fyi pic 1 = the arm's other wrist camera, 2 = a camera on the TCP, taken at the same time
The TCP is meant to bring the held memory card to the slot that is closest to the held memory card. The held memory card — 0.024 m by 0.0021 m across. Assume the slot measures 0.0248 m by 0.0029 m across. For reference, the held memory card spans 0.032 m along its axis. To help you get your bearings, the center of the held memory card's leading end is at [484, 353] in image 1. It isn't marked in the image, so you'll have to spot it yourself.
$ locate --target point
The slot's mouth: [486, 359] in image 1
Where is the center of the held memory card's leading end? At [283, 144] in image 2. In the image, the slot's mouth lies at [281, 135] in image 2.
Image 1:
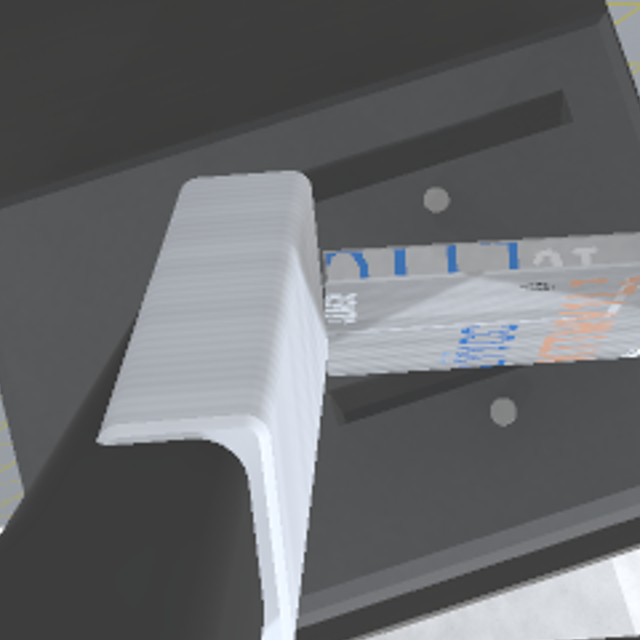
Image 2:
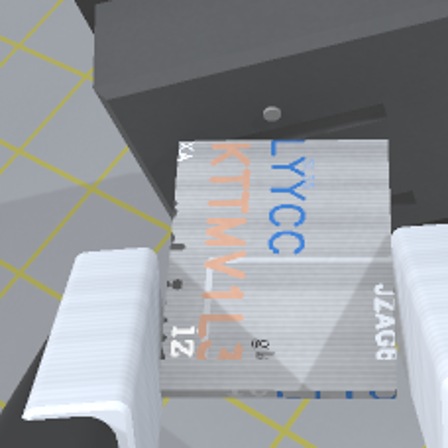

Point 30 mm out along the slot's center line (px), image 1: [475, 284]
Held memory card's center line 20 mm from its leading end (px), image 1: [503, 297]
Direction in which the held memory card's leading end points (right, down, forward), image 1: [-0.06, 0.34, 0.94]
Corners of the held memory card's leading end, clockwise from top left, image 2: [179, 140], [387, 138], [387, 149], [181, 151]
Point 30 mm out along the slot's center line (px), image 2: [302, 360]
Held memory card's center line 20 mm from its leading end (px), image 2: [279, 292]
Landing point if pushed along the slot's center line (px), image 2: [282, 136]
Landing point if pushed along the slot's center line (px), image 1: [485, 355]

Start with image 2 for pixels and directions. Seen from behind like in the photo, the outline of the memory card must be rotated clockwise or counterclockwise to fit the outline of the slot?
counterclockwise

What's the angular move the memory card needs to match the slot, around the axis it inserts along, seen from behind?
13 degrees counterclockwise

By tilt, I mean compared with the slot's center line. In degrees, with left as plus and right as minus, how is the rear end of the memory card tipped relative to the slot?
+5°

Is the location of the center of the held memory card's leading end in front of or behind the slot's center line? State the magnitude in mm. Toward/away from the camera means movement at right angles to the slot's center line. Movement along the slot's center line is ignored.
Behind, 0.3 mm

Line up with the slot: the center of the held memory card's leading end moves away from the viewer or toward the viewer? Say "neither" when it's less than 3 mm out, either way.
neither

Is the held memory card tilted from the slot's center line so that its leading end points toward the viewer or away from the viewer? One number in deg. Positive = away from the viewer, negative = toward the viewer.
-1
